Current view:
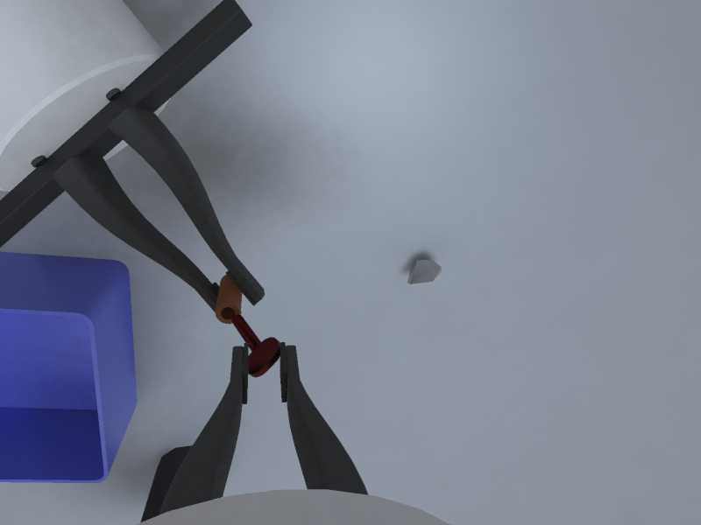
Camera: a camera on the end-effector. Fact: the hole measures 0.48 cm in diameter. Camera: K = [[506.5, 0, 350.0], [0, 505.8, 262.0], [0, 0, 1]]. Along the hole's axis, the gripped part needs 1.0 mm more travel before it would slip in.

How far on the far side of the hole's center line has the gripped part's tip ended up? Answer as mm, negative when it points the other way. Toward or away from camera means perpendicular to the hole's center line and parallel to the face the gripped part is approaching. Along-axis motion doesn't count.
1.4
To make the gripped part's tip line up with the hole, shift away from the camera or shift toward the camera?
Toward
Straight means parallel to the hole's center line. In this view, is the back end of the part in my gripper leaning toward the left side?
No
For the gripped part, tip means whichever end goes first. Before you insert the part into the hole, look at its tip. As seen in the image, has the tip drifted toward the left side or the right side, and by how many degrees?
The left side, 21 degrees
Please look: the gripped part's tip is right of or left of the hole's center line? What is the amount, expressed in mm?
Right, 3.2 mm
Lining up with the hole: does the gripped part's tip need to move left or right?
Left
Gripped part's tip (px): (237, 319)
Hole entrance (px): (228, 313)
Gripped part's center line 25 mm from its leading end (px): (264, 357)
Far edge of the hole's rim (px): (227, 319)
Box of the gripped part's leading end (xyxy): [231, 314, 242, 324]
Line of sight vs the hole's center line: 29°
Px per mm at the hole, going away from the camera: 2.6
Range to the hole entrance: 17.6 cm
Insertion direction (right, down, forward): [-0.16, -0.39, 0.91]
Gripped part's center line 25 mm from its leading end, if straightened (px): (233, 361)
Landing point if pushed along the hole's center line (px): (237, 317)
